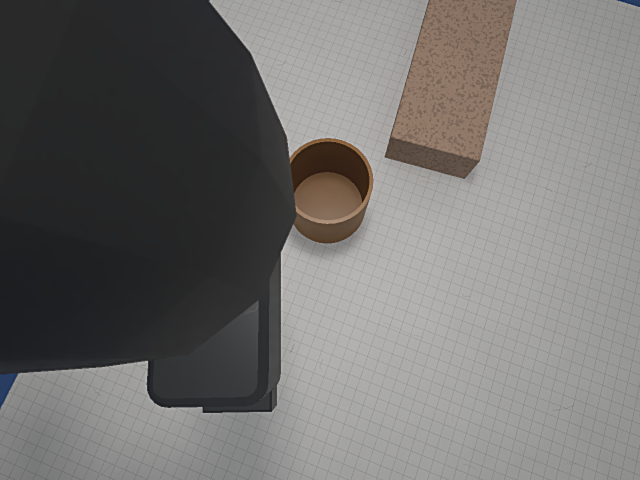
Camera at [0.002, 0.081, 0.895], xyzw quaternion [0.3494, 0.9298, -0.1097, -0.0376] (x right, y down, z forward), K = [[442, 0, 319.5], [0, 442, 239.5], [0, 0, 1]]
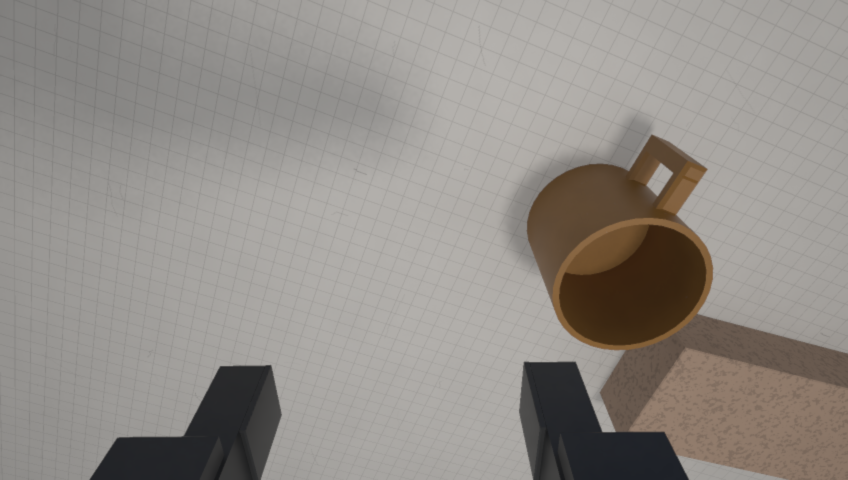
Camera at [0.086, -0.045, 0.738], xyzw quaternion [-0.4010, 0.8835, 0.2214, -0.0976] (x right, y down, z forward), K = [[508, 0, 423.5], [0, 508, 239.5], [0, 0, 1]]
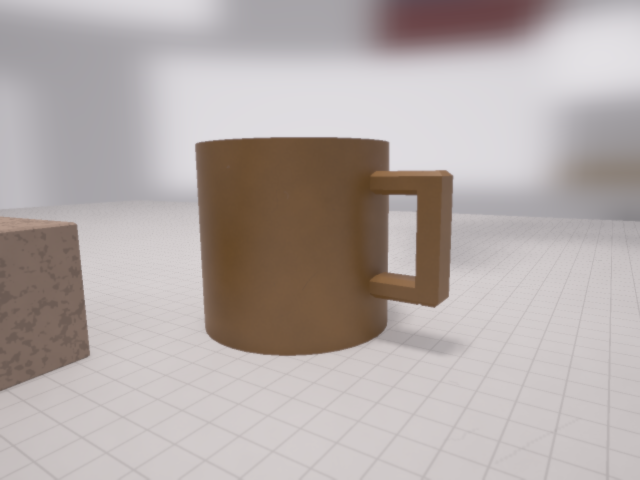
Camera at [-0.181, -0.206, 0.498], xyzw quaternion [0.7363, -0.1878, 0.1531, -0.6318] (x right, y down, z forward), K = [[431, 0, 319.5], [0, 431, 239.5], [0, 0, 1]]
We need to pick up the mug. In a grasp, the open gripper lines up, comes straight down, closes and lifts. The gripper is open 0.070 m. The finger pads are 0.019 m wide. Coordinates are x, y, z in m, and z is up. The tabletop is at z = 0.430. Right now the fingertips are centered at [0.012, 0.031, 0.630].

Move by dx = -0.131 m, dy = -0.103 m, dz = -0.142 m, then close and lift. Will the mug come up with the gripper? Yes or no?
Yes

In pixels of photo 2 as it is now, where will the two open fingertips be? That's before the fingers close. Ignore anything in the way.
[640, 246] and [766, 244]

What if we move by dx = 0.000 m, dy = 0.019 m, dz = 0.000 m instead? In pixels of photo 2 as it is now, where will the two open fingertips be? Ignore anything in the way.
[235, 420] and [469, 418]

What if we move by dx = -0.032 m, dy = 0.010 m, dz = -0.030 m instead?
[345, 391] and [536, 389]

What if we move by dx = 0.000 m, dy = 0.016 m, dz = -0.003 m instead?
[244, 408] and [475, 405]

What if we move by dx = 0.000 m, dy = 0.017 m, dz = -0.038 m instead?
[273, 337] and [465, 334]

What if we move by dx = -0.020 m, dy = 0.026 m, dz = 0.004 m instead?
[266, 475] and [492, 473]

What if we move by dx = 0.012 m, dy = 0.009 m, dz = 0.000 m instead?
[225, 382] and [470, 379]

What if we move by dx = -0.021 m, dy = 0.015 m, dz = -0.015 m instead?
[306, 414] and [513, 411]
